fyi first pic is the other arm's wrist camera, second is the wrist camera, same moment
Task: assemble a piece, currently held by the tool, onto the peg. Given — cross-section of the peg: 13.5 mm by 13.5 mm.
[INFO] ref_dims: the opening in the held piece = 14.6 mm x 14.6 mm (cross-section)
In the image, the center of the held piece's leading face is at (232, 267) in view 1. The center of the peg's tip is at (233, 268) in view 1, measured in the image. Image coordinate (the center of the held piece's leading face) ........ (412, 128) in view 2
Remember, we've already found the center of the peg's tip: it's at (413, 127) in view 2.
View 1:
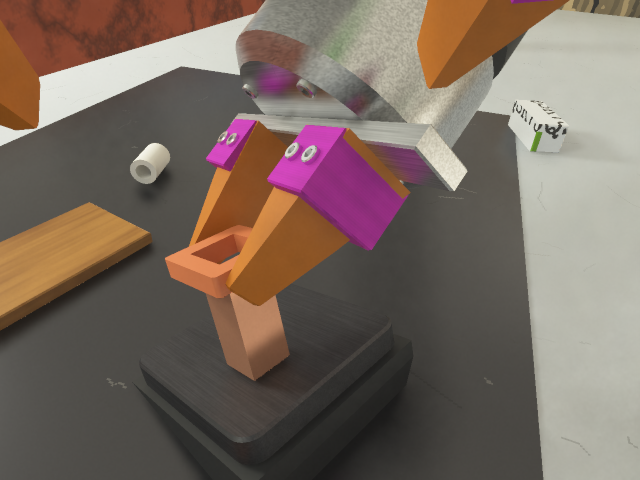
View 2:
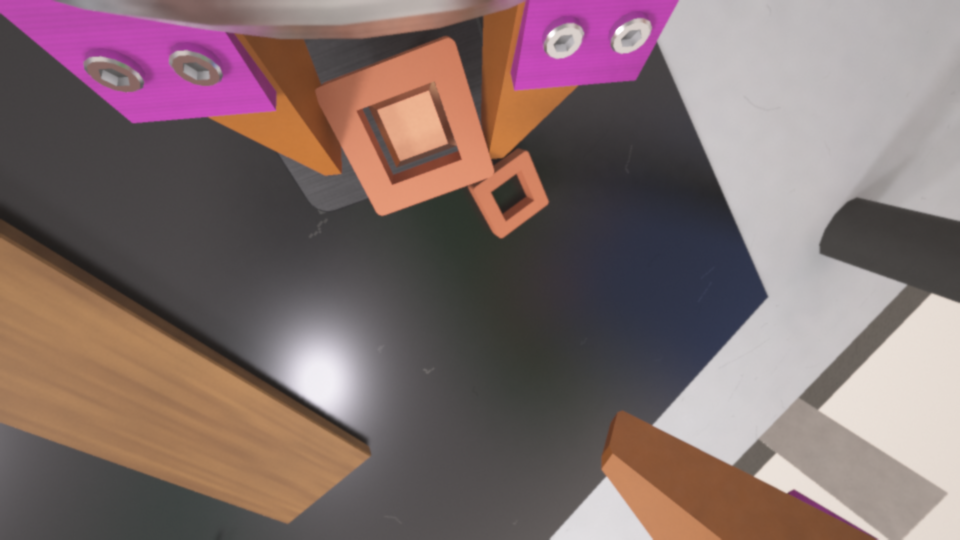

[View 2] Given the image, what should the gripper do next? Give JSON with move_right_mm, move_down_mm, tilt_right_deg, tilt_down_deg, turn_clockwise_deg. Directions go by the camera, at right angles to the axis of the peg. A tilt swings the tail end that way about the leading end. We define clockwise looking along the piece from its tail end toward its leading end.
{"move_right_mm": 0.4, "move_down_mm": -0.1, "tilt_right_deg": 0, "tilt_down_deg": 0, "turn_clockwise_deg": 0}

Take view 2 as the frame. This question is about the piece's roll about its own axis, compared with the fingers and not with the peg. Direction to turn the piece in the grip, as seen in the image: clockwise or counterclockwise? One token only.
clockwise

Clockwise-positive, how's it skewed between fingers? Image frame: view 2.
-14°

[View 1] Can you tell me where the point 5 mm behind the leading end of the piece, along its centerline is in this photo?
(227, 250)

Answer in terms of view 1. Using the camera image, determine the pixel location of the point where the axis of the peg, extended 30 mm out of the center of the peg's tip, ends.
(204, 161)

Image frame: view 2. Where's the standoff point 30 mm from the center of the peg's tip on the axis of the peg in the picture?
(414, 184)

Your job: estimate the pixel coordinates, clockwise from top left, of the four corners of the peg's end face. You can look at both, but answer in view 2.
(377, 110), (428, 90), (447, 143), (400, 161)

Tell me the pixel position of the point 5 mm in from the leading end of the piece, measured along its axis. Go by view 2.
(411, 135)

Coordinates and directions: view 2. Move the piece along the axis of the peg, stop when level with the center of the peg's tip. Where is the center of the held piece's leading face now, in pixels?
(412, 128)

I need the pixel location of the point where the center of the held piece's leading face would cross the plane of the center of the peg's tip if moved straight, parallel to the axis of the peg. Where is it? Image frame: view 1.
(232, 267)
